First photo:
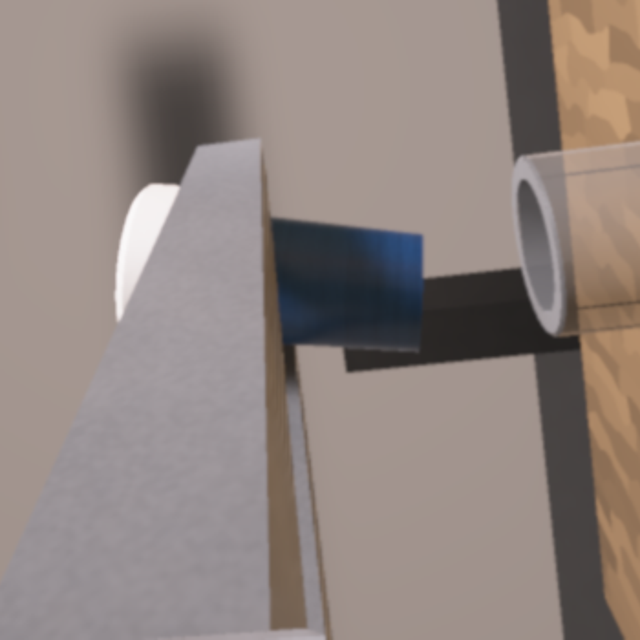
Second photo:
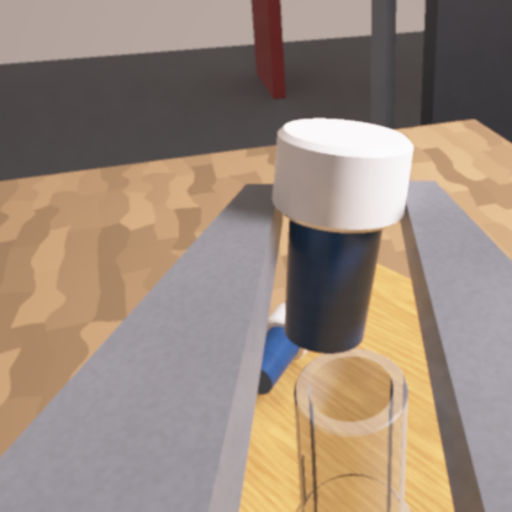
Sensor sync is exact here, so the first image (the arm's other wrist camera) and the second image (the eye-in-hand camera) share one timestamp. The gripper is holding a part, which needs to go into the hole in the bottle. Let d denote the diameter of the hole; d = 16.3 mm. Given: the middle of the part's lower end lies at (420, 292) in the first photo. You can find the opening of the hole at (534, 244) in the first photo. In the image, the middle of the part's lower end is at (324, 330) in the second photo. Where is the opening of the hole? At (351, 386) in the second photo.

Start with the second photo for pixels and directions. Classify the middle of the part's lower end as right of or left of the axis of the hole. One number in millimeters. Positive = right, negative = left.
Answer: -4.7
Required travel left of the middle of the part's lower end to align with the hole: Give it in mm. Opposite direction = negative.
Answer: -4.7
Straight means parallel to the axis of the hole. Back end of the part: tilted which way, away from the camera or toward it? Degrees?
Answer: Away from the camera, 9°
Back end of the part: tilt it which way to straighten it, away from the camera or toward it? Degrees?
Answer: Toward the camera, 9°
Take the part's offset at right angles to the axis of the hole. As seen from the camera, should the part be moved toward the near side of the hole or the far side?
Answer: far
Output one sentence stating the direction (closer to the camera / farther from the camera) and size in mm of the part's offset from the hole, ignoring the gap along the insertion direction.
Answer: The part is 0.7 mm closer to the camera.
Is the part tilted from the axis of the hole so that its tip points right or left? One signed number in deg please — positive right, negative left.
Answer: -7
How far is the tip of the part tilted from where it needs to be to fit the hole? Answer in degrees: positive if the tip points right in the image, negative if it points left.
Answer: -7°
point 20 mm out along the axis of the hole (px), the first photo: (370, 263)
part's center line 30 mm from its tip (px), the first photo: (188, 272)
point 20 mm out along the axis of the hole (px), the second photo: (350, 300)
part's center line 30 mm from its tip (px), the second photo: (342, 171)
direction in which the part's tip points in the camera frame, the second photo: [-0.11, 0.97, 0.23]
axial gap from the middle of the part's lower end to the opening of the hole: 14.3 mm
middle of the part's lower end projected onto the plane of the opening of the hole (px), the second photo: (326, 390)
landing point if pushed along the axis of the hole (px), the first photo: (536, 279)
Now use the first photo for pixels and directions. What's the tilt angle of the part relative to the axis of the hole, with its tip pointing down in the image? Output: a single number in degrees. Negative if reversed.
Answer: 11
